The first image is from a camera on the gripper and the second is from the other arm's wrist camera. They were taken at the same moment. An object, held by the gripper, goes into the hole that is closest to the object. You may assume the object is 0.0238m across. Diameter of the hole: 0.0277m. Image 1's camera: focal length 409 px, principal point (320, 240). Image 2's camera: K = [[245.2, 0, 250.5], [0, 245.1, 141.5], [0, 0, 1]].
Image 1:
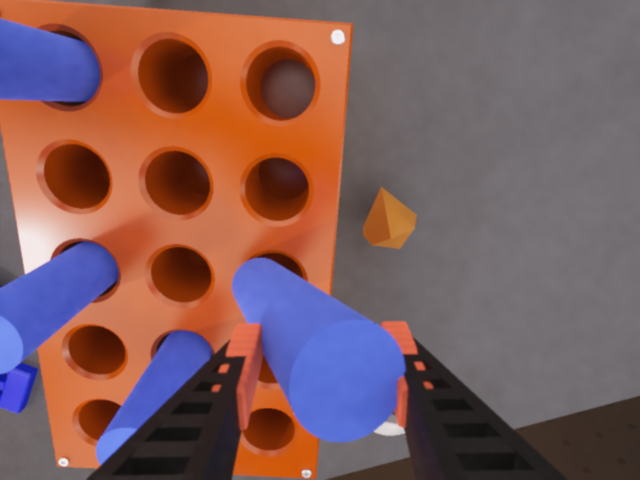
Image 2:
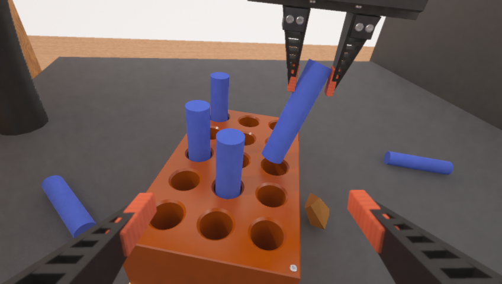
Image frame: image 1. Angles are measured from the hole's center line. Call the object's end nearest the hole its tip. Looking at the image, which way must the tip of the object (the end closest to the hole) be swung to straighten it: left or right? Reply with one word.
right
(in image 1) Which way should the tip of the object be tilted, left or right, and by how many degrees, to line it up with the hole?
Right, 13 degrees
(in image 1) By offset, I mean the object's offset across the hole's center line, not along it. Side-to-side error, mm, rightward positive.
-5 mm
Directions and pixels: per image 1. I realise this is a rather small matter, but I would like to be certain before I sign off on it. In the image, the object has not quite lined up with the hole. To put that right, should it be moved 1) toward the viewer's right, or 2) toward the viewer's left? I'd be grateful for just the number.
1
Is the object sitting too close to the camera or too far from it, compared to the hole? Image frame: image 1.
Too close
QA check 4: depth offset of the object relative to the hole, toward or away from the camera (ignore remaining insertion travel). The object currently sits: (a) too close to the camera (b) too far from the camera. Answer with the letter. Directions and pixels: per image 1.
a
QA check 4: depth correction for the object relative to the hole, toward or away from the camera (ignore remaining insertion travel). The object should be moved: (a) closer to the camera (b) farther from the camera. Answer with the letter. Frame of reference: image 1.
b
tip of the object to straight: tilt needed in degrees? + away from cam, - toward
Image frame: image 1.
-18°
